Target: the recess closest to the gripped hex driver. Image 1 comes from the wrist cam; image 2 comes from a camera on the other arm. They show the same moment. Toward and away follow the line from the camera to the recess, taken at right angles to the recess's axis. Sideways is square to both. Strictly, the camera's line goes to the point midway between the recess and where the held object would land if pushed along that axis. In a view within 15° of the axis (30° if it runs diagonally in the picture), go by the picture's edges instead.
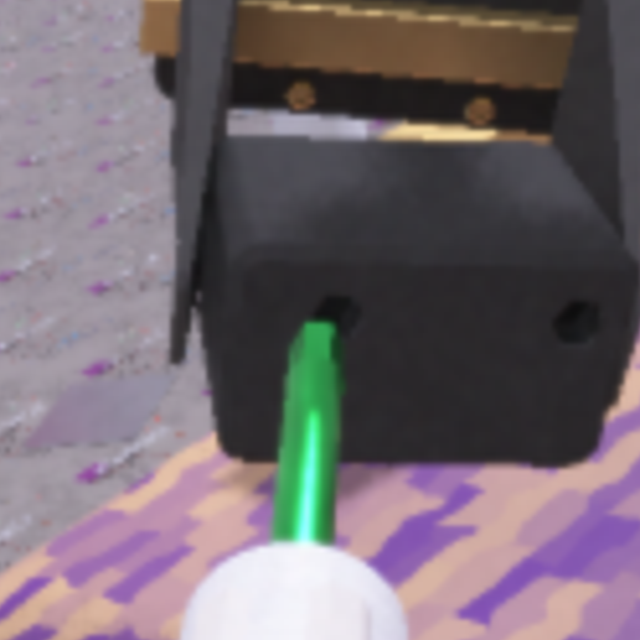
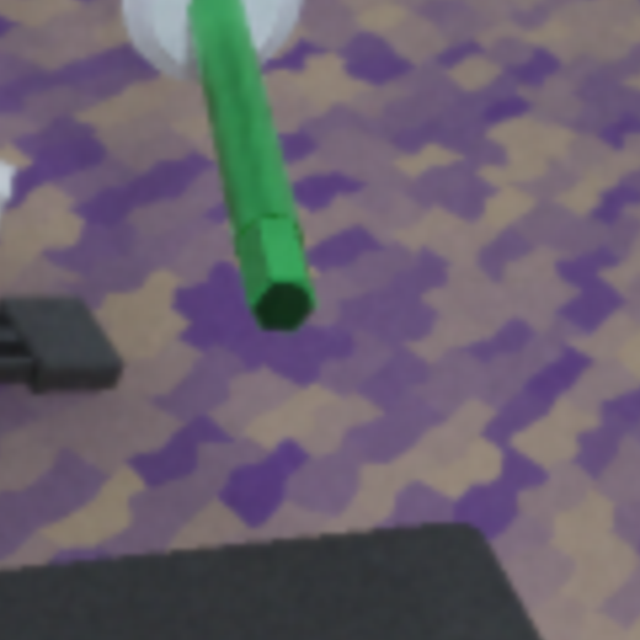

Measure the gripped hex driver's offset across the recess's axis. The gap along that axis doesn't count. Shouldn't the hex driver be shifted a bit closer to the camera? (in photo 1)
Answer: No
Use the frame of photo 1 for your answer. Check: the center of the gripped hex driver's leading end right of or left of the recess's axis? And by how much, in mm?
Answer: left, 3.2 mm
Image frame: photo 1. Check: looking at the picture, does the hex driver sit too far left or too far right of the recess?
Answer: Too far left
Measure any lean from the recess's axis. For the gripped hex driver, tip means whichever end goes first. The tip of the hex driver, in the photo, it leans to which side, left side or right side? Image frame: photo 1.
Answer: right
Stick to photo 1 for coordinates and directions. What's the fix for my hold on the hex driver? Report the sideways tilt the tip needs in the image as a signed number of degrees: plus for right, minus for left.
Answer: -8°
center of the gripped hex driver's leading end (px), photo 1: [317, 344]
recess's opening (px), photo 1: [337, 319]
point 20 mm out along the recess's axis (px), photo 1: [358, 385]
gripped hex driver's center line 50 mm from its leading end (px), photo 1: [299, 568]
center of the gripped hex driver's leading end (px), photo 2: [283, 307]
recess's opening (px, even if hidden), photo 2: [281, 615]
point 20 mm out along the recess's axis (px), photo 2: [216, 456]
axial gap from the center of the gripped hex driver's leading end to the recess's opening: 28.2 mm
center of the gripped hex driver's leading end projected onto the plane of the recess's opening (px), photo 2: [388, 518]
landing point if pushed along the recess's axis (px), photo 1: [291, 253]
